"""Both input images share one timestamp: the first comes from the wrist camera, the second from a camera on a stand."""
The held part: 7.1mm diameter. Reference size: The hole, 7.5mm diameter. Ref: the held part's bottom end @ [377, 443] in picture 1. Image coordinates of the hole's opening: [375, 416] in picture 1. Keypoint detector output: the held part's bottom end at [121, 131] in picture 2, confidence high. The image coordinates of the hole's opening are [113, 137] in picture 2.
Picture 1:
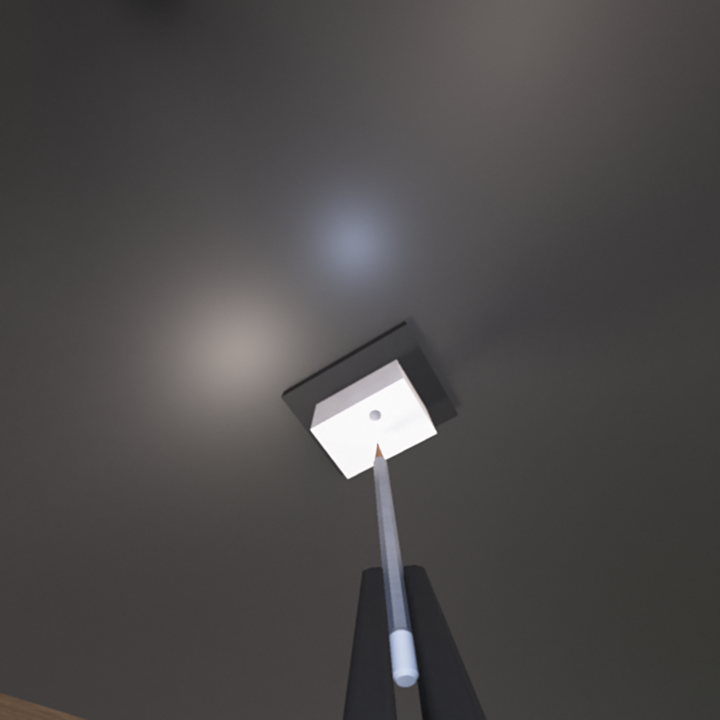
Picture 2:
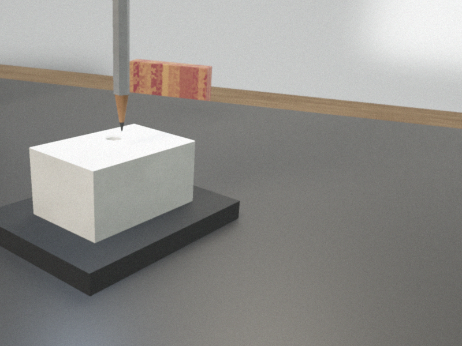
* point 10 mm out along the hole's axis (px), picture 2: [113, 117]
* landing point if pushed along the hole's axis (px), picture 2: [121, 146]
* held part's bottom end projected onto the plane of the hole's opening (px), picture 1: [376, 436]
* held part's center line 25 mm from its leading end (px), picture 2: [121, 74]
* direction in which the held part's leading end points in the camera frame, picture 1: [-0.02, -0.34, 0.94]
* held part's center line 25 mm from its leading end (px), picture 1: [381, 472]
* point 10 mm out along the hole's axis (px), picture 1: [376, 425]
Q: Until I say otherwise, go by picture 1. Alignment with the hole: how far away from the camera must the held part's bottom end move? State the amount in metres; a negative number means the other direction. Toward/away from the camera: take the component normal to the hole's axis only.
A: -0.0135
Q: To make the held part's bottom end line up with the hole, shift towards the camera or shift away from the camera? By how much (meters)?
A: 0.0135 m towards
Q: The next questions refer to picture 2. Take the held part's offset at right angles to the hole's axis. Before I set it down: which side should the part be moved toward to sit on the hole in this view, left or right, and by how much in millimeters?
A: Left, 3.7 millimeters
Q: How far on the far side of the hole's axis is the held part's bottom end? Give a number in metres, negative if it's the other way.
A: -0.0130
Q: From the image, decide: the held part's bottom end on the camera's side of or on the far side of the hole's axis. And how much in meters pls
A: 0.0130 m to the camera's side
